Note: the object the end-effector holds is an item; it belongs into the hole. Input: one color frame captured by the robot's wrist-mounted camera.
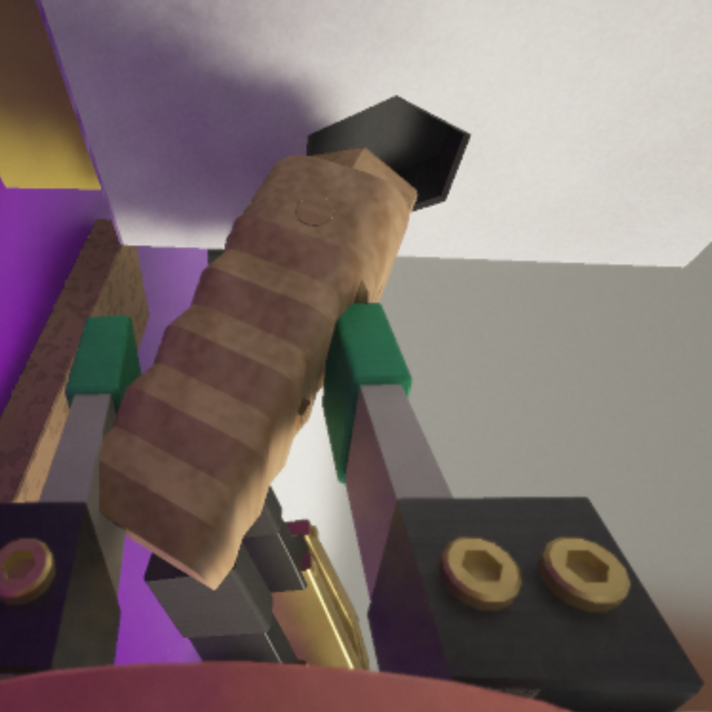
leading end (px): [354, 196]
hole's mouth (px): [379, 169]
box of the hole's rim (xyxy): [308, 105, 461, 220]
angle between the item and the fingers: 39°
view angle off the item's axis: 49°
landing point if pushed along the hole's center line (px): [354, 180]
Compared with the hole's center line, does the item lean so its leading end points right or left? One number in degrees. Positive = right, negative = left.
21
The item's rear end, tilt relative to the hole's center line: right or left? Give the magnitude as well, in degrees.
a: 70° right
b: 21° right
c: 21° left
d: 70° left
c
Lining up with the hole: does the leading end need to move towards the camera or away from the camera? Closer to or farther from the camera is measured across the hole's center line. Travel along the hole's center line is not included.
towards
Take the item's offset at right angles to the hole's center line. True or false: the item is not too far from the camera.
False
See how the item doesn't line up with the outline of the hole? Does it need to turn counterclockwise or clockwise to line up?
counterclockwise
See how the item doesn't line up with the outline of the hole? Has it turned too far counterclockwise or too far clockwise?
clockwise
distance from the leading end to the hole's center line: 4.6 mm
